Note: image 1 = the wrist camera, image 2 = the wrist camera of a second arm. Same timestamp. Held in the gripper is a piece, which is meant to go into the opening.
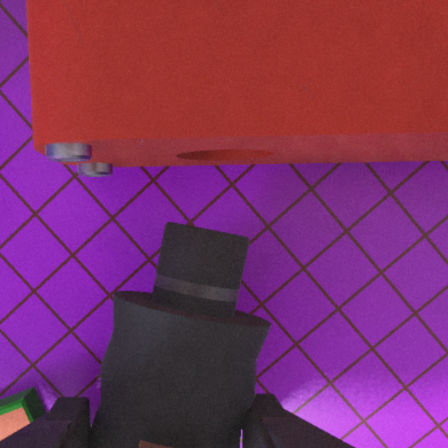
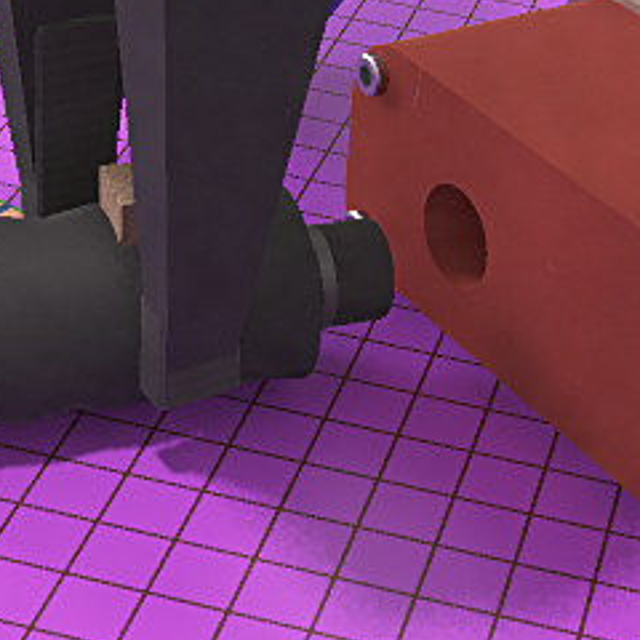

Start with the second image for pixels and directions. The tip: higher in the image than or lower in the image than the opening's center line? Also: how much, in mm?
Lower, 1 mm
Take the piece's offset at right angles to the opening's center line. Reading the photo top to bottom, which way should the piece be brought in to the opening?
Toward the top
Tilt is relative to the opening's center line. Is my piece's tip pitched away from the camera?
No.
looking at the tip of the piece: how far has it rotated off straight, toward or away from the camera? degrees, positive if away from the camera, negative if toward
-9°
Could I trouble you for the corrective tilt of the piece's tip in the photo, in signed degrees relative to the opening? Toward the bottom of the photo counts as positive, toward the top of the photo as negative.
-7°
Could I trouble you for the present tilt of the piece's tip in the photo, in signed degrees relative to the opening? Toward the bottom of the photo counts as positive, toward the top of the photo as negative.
+7°
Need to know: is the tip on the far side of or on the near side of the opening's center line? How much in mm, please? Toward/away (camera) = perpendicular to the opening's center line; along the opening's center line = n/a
Far side, 4 mm
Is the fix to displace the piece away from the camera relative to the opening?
No
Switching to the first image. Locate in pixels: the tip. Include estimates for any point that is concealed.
[208, 229]
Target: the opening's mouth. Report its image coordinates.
[224, 155]
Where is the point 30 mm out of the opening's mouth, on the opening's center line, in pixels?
[224, 345]
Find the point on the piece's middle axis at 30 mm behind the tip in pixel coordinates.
[173, 403]
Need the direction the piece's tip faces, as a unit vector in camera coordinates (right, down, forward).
[0.19, -0.96, -0.19]
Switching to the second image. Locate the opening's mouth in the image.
[454, 236]
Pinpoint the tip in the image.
[376, 268]
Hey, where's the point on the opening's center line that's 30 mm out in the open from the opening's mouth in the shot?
[269, 289]
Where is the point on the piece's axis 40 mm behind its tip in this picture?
[90, 309]
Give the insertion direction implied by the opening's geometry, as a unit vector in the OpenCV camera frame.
[0.80, -0.29, 0.52]
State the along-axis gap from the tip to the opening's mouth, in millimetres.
11 mm
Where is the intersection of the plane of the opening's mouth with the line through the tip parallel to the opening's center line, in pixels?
[442, 249]
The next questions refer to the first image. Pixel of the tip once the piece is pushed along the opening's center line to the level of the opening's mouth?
[207, 157]
